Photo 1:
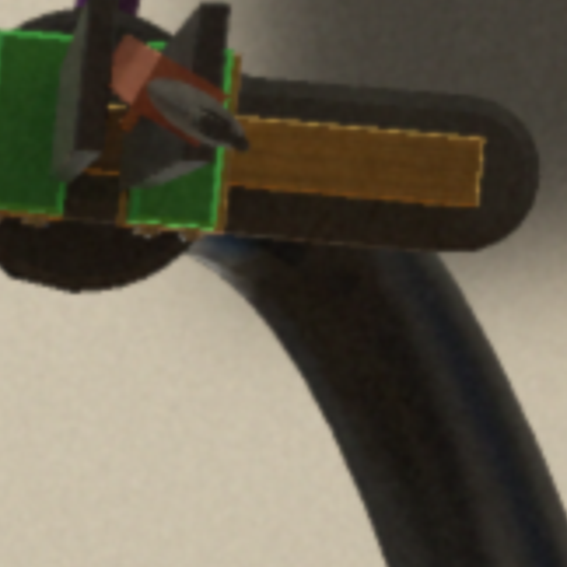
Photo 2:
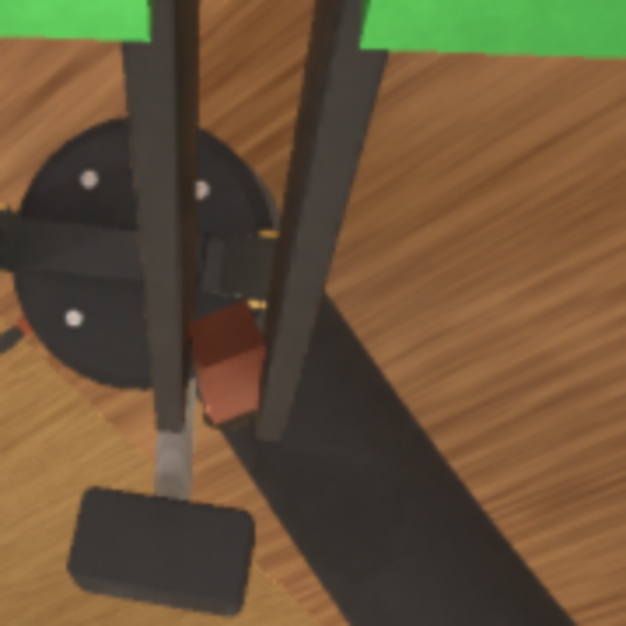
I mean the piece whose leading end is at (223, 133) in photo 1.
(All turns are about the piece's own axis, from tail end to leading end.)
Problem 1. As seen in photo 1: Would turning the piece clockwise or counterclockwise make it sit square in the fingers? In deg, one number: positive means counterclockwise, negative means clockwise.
+26
